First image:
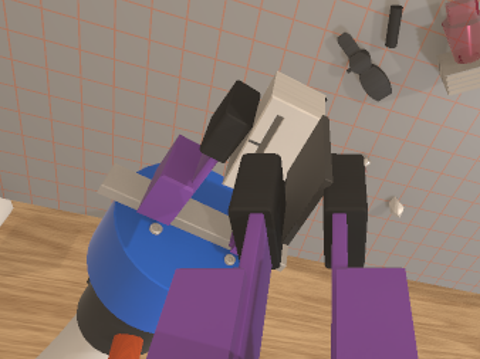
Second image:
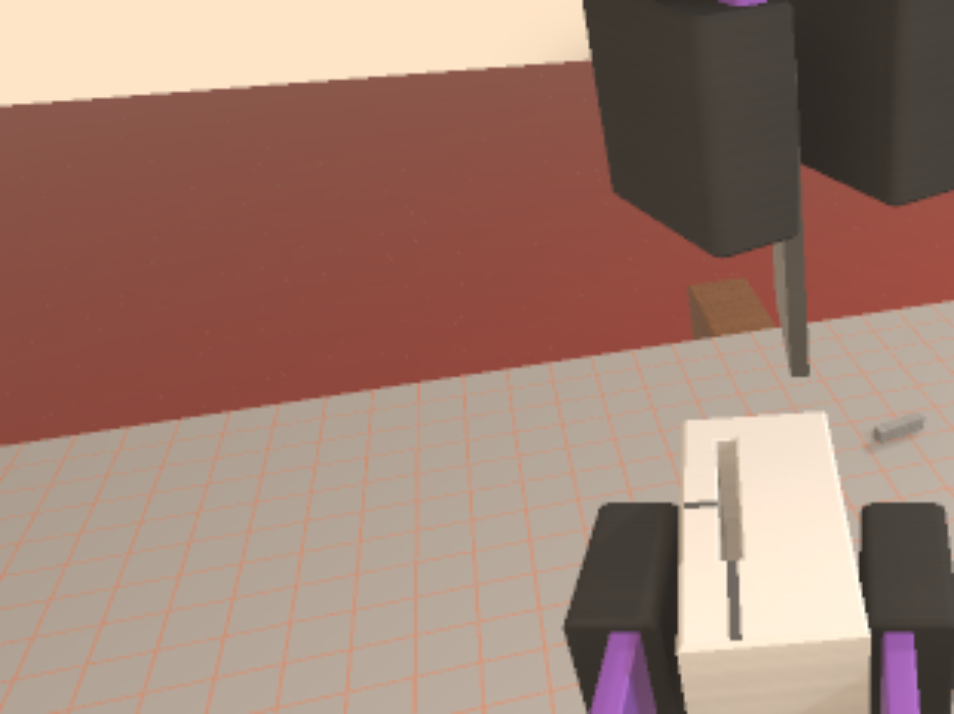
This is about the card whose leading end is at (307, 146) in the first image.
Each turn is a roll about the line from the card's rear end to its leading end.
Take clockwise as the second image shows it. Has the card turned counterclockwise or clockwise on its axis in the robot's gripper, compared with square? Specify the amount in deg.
30° clockwise
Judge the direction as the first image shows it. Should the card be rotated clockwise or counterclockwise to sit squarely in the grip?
Counterclockwise
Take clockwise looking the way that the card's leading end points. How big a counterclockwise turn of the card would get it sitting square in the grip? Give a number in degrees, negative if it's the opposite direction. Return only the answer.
30
